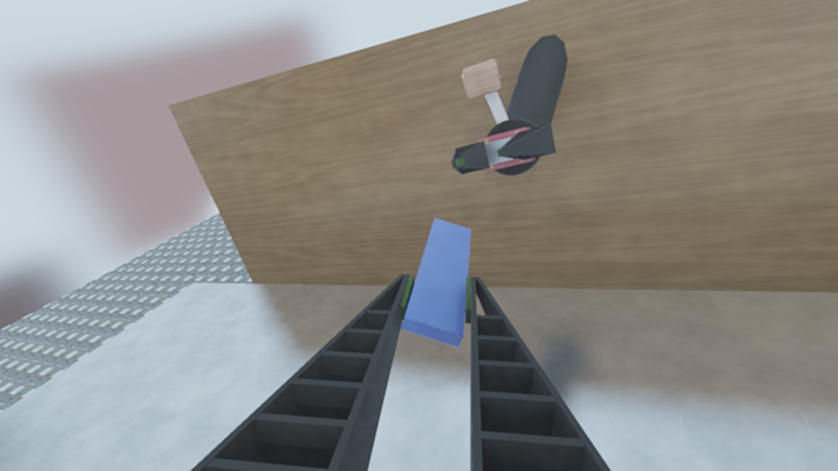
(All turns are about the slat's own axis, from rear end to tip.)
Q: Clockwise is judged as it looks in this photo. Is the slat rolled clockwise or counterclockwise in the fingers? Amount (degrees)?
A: 16.9° clockwise

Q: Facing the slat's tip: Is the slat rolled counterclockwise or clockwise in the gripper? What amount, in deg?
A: 16.9° counterclockwise

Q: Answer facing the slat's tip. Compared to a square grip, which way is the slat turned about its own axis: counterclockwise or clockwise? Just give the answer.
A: counterclockwise

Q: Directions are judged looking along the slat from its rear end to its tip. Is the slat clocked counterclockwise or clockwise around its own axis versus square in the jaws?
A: clockwise
